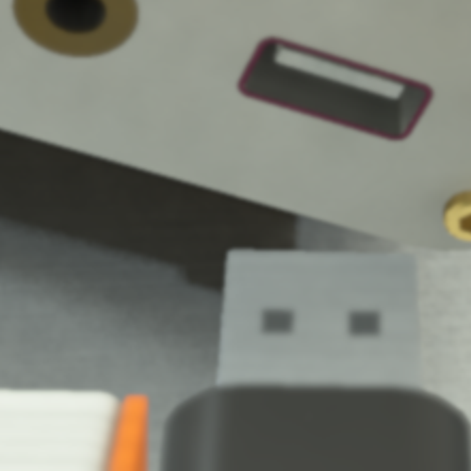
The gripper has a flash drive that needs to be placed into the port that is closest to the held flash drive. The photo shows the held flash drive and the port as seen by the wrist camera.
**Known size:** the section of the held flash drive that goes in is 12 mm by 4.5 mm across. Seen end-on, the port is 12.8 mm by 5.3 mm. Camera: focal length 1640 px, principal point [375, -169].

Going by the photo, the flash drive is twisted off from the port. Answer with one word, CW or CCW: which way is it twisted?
CCW
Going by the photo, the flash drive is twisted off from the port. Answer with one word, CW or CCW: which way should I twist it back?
CW
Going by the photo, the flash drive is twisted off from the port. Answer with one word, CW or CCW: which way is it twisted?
CCW
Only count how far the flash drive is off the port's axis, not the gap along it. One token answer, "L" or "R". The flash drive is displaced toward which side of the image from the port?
L
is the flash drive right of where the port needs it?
no
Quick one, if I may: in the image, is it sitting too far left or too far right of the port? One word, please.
left
